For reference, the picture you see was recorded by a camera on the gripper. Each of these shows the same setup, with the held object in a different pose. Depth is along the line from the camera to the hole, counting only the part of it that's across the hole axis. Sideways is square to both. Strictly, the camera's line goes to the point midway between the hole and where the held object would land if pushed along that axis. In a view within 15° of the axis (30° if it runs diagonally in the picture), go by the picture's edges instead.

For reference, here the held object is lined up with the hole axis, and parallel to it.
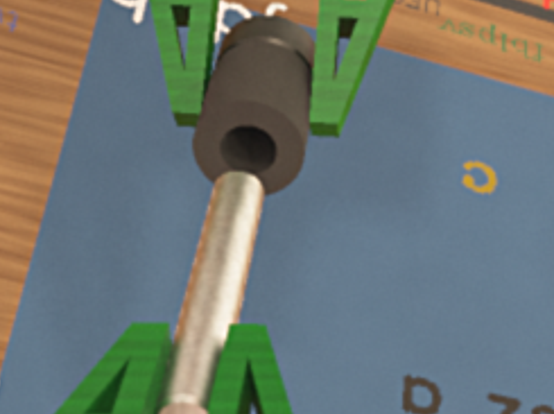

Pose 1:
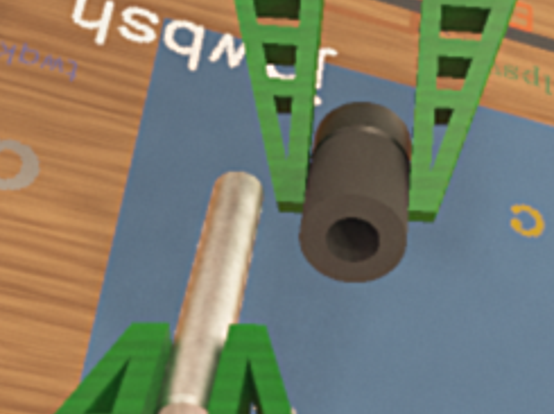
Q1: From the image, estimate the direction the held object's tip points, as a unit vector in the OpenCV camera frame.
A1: [0.02, -0.58, 0.81]

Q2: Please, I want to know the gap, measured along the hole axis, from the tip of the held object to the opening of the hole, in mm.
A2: 10 mm

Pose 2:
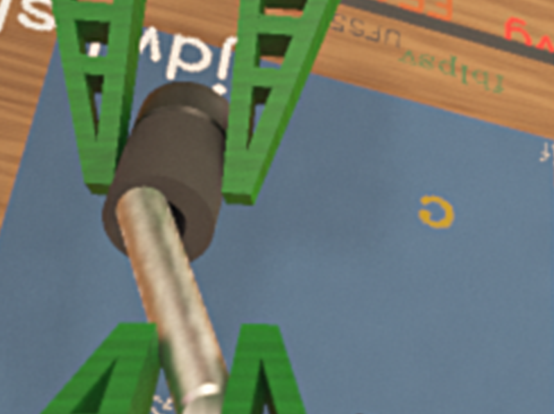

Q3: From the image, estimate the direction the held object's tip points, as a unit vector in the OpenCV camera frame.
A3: [-0.33, -0.51, 0.79]

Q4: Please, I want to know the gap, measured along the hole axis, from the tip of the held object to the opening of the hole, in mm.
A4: 7 mm

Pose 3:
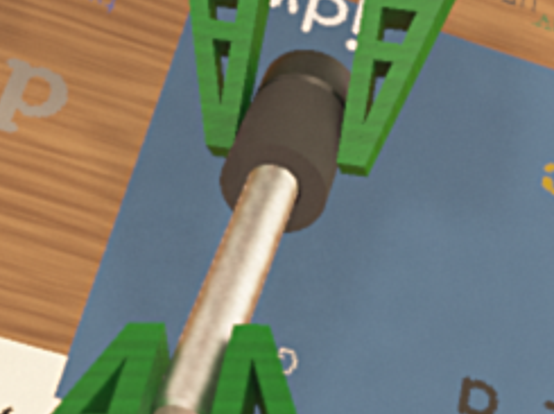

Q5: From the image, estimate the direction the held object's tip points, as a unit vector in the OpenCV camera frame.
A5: [0.14, -0.61, 0.78]

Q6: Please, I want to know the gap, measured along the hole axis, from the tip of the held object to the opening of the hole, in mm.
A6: 12 mm

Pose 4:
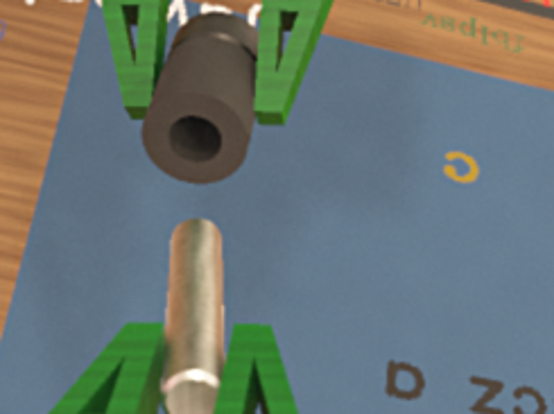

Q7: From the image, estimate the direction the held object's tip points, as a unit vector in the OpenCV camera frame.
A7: [-0.15, -0.39, 0.91]

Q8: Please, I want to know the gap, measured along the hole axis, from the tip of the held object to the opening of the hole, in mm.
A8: 23 mm

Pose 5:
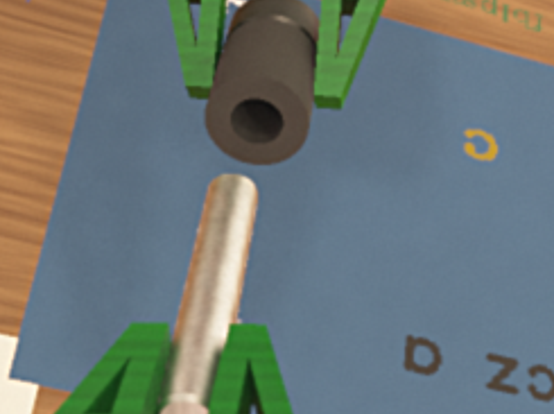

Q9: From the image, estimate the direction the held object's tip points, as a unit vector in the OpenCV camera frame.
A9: [-0.01, -0.57, 0.82]

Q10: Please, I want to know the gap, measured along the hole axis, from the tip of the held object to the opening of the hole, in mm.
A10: 26 mm

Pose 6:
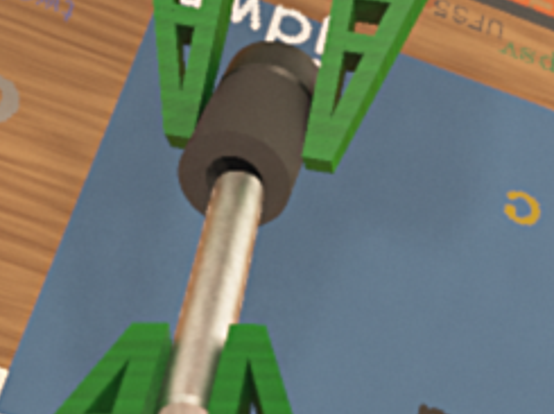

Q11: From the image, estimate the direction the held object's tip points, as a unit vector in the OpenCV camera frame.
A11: [0.02, -0.58, 0.81]

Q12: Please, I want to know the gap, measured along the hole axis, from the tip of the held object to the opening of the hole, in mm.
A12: 4 mm

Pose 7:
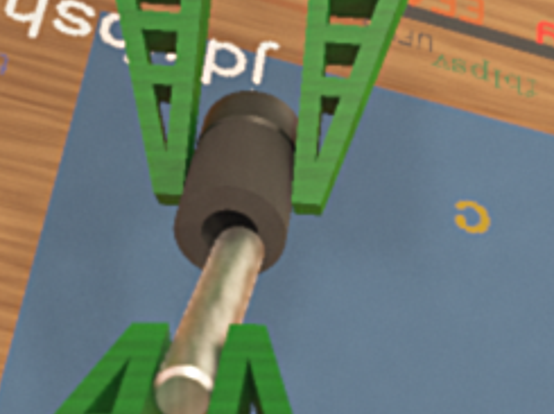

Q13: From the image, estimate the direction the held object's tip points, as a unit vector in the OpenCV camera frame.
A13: [0.00, -0.35, 0.94]

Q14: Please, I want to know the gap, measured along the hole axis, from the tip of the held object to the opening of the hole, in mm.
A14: 5 mm
